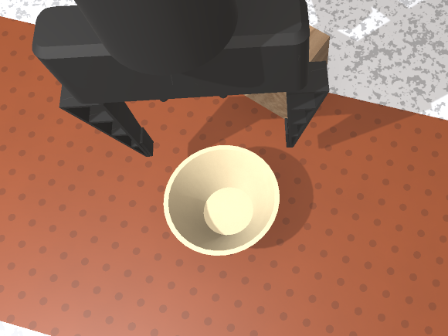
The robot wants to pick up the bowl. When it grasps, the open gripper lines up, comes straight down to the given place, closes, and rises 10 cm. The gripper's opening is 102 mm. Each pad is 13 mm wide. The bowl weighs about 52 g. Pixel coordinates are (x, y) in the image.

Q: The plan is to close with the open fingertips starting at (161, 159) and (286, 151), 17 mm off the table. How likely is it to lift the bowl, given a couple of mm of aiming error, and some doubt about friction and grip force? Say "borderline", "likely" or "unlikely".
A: unlikely
